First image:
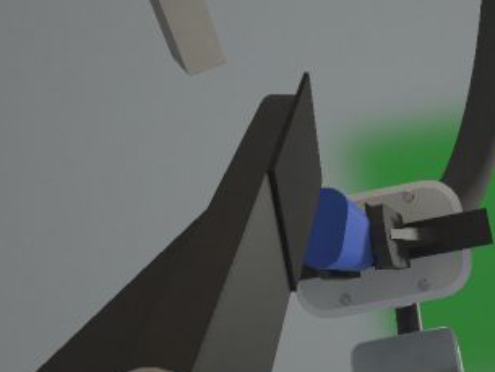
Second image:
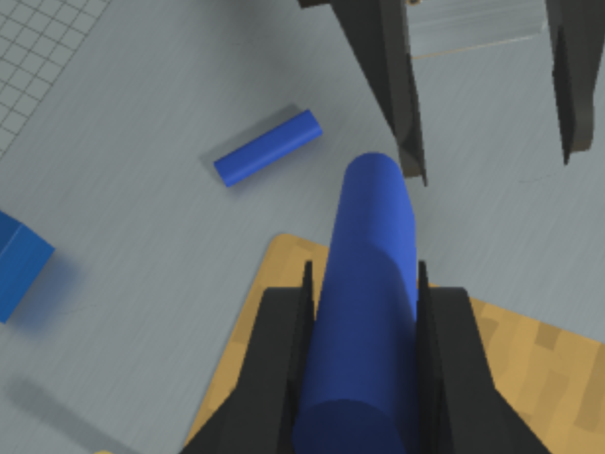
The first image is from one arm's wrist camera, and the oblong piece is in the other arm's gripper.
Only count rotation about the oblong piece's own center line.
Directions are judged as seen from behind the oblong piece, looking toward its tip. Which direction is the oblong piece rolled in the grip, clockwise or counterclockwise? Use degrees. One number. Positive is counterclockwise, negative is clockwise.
+18

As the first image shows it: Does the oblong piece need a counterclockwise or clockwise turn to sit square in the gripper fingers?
Counterclockwise

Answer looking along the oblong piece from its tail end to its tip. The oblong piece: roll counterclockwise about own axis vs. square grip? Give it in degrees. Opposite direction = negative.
+18
